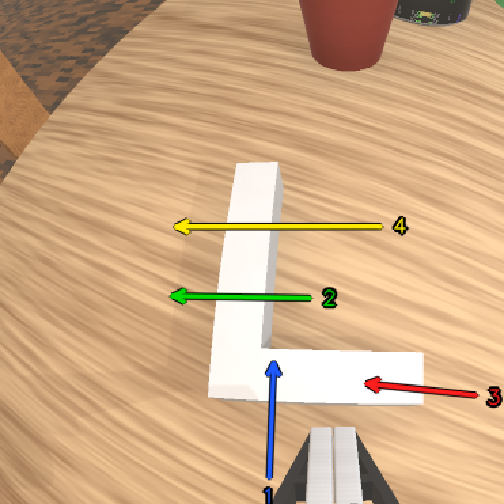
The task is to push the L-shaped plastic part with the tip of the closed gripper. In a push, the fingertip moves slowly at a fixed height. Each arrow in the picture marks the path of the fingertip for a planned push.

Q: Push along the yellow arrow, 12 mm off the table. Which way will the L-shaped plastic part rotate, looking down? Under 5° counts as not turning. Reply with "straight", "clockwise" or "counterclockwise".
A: counterclockwise
